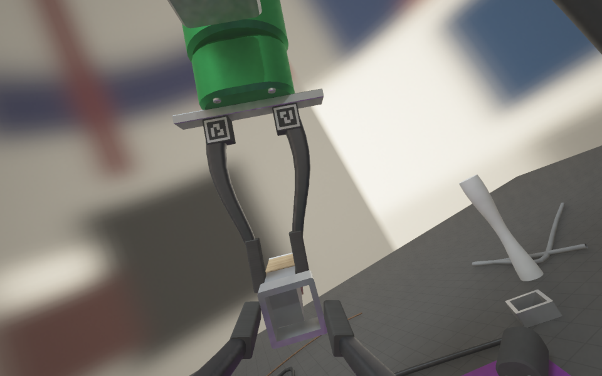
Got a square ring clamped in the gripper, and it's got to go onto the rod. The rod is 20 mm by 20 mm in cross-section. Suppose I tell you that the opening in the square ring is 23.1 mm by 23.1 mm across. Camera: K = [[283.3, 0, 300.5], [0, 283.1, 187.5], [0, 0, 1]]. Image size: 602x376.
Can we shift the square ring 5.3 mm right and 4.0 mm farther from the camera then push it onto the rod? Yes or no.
No. That move goes the wrong way. Shift the square ring 5.3 mm left and 4.0 mm farther from the camera. Then guide it straight on.
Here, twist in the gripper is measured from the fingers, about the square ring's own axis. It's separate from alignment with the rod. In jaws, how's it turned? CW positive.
-15°
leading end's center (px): [292, 302]
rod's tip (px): [282, 308]
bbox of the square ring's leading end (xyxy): [259, 269, 325, 335]
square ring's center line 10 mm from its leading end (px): [292, 310]
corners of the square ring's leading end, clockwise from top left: [259, 284], [311, 269], [325, 320], [273, 335]
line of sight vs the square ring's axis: 22 degrees
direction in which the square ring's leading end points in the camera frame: [-0.04, 0.00, 1.00]
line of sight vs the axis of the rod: 23 degrees
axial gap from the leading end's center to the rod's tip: 1.7 mm
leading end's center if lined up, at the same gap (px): [282, 309]
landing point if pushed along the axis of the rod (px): [292, 301]
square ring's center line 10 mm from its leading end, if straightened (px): [292, 310]
